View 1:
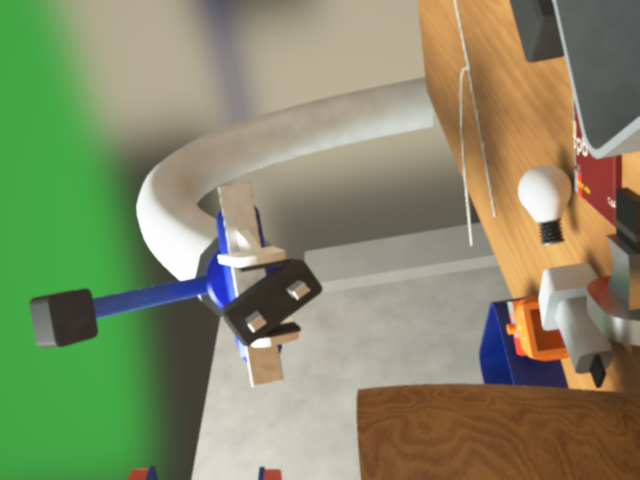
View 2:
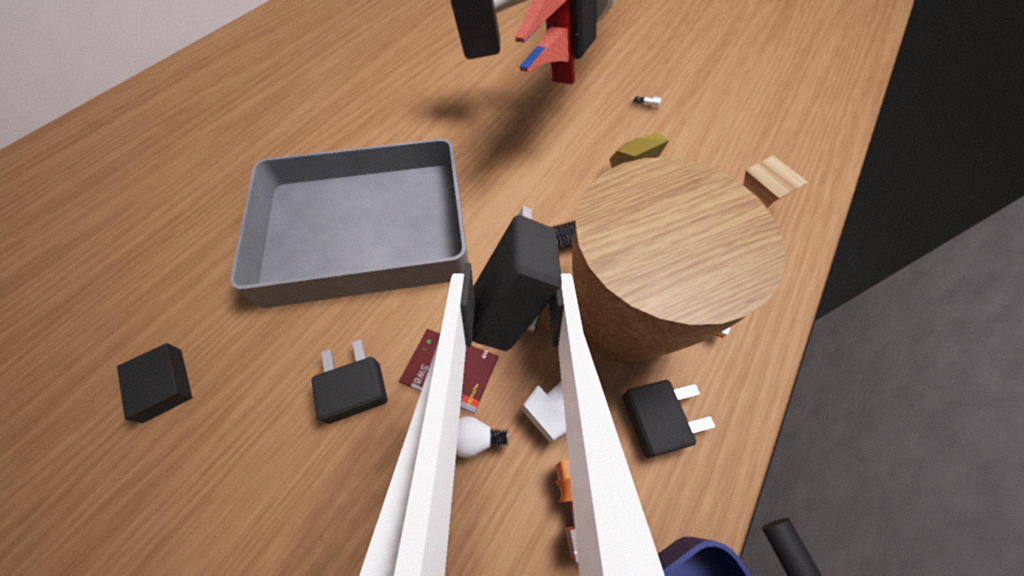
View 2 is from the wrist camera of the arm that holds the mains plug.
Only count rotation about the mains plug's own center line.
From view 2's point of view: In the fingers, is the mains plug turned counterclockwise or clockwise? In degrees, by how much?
26° clockwise
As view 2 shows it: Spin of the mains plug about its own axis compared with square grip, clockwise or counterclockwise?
Clockwise
